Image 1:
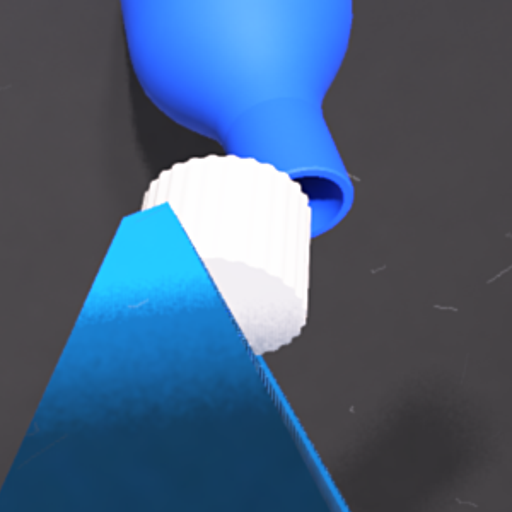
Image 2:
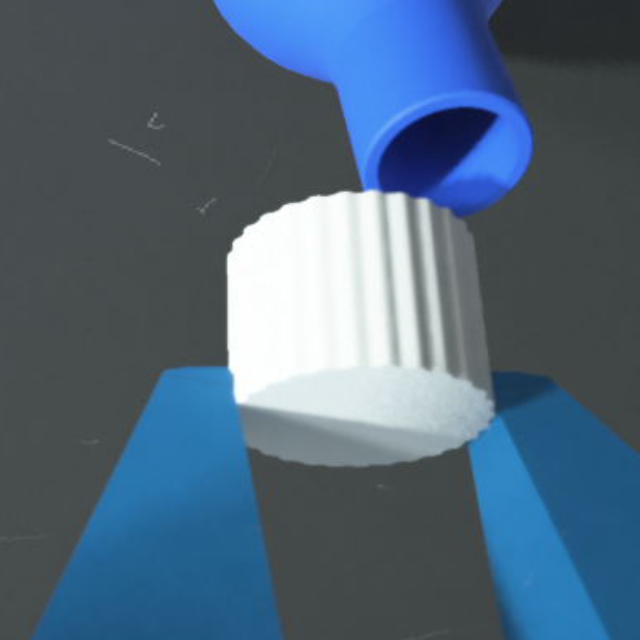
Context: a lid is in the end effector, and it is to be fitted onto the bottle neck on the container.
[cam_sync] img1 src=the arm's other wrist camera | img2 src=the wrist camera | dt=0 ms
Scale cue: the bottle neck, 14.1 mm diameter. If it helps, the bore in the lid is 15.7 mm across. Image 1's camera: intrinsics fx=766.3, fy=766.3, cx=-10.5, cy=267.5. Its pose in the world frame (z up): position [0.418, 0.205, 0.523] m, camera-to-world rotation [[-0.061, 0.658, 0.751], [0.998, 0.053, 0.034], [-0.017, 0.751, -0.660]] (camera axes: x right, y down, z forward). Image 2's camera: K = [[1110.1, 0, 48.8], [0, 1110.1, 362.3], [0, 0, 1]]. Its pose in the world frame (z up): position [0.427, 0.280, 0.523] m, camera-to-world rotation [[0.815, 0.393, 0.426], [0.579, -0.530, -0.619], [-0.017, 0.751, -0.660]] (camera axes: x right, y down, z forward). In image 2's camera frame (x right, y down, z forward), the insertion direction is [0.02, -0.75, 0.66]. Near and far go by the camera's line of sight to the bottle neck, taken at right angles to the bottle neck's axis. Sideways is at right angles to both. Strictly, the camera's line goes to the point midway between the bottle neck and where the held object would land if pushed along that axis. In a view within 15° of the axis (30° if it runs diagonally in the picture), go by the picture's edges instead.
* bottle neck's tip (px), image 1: [298, 207]
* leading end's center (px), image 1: [223, 213]
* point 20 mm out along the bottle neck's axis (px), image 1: [340, 326]
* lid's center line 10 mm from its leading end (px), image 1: [216, 274]
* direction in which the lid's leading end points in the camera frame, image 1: [0.26, -0.79, 0.56]
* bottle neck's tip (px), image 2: [447, 163]
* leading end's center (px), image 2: [347, 259]
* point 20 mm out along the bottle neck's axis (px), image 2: [507, 337]
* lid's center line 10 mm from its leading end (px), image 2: [354, 360]
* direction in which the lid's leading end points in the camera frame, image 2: [0.06, -0.90, 0.44]
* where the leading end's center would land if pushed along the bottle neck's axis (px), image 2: [342, 237]
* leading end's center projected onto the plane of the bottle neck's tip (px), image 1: [219, 198]

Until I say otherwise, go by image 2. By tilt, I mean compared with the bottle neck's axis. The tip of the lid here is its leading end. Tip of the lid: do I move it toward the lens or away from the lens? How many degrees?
Away from the lens, 13°

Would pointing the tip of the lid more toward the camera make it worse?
Yes

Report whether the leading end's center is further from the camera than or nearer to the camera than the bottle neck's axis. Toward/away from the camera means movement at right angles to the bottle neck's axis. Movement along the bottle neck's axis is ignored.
further

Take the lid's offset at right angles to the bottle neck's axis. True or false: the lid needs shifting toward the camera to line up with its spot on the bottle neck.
True

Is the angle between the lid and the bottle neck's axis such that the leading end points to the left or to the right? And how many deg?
9° right

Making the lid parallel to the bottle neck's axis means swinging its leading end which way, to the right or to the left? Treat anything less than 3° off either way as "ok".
left
